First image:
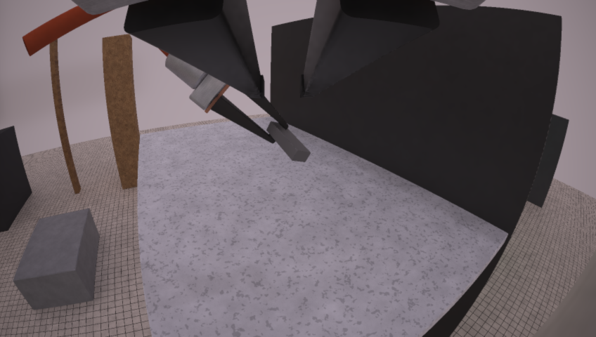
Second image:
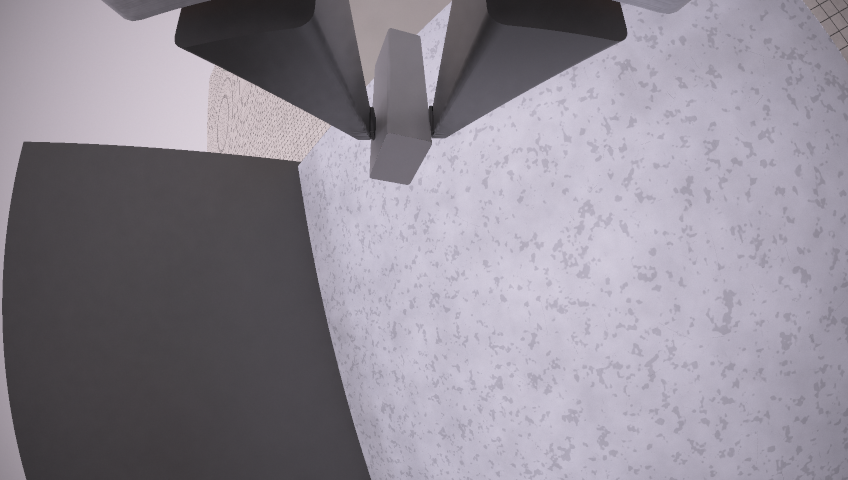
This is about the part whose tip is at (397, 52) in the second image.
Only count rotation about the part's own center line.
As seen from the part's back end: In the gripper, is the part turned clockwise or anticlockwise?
Clockwise
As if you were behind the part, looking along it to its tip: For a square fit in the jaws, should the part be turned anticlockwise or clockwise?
Anticlockwise
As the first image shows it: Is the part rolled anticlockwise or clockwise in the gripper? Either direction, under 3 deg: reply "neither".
Anticlockwise
